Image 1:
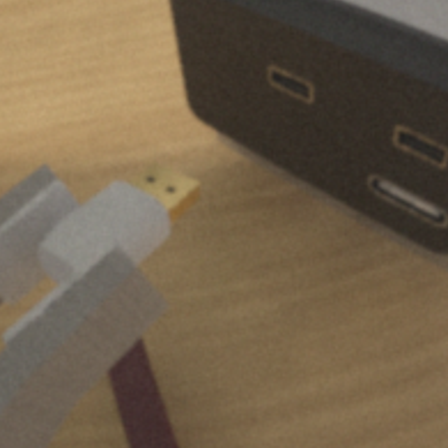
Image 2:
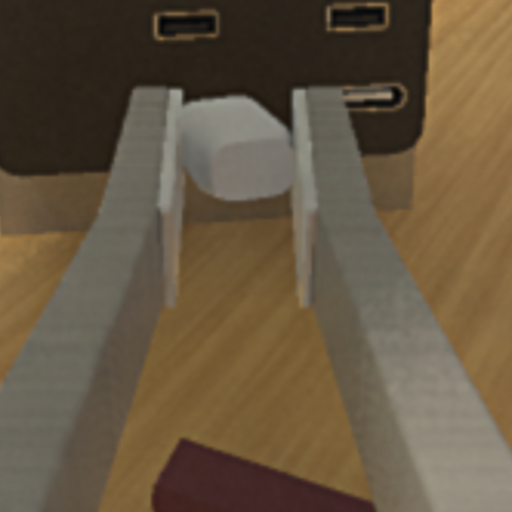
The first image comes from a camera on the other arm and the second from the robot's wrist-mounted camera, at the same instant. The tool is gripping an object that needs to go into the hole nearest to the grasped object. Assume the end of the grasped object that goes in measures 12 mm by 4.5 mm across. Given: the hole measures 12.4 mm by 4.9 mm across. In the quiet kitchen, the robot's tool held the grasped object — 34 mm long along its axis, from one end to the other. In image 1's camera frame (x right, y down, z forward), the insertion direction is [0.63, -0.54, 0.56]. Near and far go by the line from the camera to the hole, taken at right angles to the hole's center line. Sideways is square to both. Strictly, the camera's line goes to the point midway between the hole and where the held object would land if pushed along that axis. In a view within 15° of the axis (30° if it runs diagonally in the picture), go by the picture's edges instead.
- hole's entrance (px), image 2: x=186, y=25
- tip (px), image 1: x=177, y=179

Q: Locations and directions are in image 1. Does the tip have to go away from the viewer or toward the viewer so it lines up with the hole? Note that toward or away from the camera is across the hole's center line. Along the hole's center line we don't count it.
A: away

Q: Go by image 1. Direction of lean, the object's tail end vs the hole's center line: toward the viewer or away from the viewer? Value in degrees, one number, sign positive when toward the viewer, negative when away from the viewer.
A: 18
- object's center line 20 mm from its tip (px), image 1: x=114, y=230
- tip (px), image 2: x=201, y=112

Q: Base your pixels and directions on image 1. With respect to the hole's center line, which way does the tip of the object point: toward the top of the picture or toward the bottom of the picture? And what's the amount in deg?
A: 1° down
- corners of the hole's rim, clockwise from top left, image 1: x=271, y=67, x=310, y=85, x=310, y=101, x=271, y=82
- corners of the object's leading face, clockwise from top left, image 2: x=166, y=103, x=234, y=96, x=235, y=121, x=168, y=129
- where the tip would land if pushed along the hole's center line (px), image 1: x=292, y=80
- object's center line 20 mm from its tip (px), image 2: x=229, y=143

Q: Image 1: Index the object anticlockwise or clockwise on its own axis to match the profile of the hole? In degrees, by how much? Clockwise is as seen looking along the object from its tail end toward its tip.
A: 0°
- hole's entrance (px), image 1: x=290, y=84
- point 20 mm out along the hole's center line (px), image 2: x=191, y=66
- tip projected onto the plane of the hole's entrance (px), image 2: x=189, y=19
